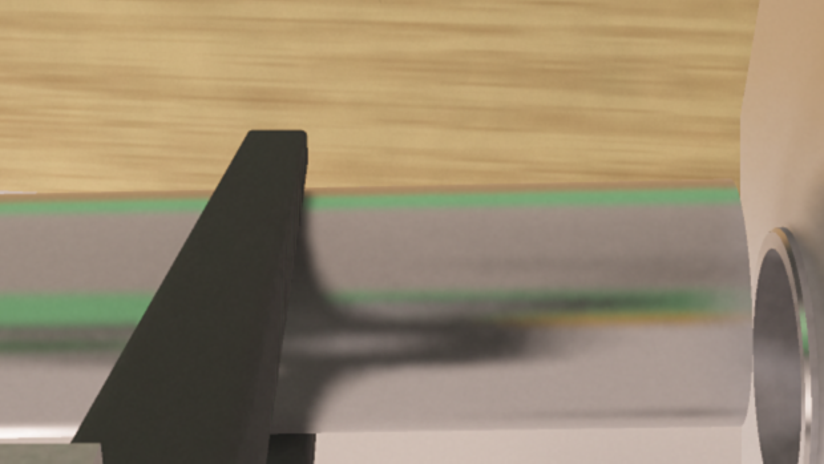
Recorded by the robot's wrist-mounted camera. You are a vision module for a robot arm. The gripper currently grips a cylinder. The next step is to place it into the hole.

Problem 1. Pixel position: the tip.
(733, 301)
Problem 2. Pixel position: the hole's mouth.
(775, 375)
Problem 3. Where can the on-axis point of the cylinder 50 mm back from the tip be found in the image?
(201, 311)
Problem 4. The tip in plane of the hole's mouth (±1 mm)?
no
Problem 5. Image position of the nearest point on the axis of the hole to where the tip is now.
(734, 375)
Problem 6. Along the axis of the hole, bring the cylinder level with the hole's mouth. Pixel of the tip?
(774, 301)
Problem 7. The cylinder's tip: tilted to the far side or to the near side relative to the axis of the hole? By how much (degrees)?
near side, 1°
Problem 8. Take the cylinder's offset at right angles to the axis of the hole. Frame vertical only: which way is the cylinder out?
Toward the top
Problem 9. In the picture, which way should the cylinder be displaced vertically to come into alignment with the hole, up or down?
Down
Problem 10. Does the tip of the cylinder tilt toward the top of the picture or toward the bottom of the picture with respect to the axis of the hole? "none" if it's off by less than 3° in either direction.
none
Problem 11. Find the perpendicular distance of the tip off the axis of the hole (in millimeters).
6.9 mm
